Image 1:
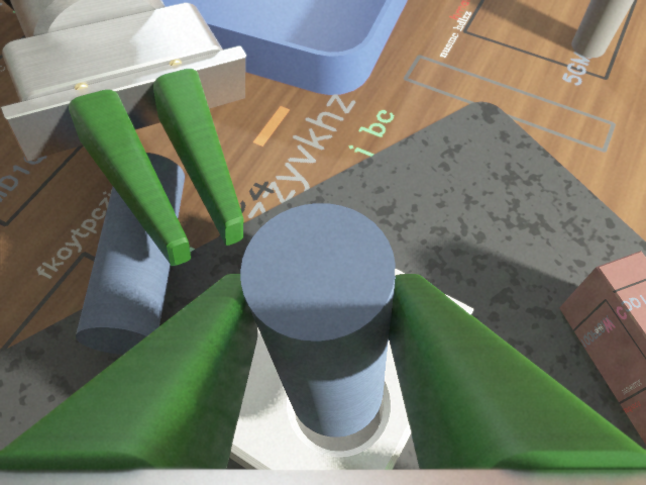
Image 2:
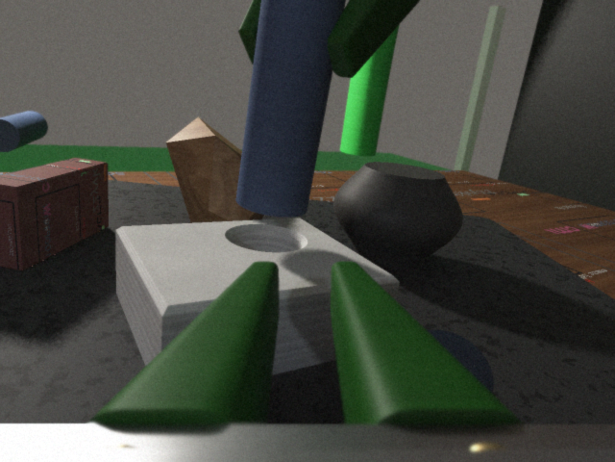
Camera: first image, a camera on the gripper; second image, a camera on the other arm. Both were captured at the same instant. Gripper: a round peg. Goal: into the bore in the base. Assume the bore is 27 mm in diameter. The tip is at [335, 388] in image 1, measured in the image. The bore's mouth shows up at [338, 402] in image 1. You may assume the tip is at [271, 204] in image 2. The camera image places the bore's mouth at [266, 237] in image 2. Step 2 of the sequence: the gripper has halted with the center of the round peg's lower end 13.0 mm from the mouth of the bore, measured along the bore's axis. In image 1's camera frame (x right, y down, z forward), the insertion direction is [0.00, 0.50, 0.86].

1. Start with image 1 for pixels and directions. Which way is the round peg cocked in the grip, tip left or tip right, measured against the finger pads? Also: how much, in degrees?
3.6° right
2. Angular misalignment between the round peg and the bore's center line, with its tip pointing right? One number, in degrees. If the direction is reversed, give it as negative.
3.6
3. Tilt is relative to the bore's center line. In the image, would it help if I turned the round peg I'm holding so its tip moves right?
No
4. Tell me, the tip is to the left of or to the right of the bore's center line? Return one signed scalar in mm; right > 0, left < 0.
-1
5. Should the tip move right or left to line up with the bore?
Right
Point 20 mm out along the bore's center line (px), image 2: [271, 184]
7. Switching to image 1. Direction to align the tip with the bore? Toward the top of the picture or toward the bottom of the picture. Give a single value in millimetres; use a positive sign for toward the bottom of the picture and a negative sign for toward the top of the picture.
0
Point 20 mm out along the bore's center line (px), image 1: [340, 382]
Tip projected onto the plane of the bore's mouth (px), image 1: [334, 400]
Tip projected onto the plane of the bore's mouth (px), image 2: [268, 238]
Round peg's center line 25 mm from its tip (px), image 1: [331, 358]
